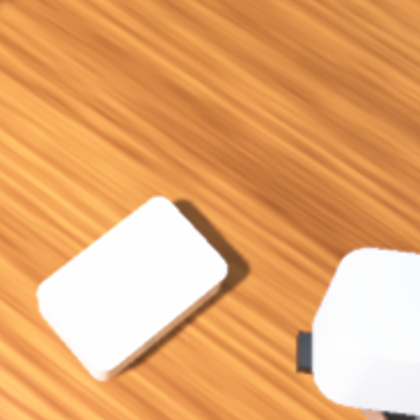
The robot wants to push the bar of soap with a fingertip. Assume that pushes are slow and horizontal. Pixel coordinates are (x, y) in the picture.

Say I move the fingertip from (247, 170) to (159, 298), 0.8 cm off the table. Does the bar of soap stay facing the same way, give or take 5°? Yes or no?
No
